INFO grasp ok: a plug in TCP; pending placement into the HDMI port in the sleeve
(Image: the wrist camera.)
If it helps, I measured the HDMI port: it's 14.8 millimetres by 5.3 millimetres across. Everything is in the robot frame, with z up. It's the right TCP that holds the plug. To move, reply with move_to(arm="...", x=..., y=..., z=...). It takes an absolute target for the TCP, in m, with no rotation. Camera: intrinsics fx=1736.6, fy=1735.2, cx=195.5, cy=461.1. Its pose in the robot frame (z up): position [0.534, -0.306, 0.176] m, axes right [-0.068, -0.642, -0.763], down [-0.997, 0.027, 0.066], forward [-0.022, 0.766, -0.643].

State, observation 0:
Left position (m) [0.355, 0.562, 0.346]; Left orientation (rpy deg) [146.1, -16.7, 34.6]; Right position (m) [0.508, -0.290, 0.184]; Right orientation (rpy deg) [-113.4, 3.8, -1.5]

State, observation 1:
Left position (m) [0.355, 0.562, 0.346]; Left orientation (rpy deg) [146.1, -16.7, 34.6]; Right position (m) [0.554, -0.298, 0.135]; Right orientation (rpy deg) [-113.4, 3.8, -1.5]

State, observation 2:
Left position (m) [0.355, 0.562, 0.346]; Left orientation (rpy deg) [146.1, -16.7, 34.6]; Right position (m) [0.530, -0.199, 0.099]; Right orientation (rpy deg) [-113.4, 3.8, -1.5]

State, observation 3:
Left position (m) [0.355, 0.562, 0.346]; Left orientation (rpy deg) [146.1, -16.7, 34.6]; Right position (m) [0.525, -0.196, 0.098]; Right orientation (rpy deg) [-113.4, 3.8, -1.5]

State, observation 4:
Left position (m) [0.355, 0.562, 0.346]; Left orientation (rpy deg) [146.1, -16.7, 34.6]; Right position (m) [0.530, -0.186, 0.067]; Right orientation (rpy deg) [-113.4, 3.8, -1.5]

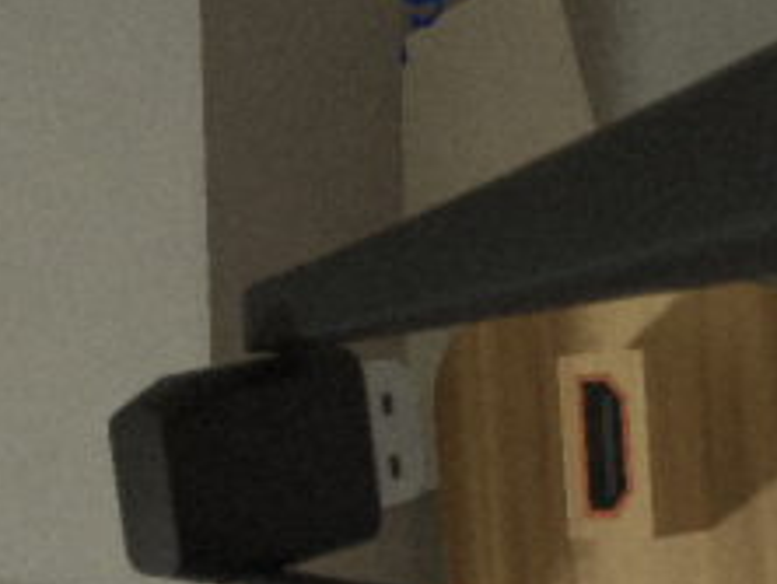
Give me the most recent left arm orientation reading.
[146.1, -16.7, 34.6]
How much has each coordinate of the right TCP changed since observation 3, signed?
[0.005, 0.010, -0.031]
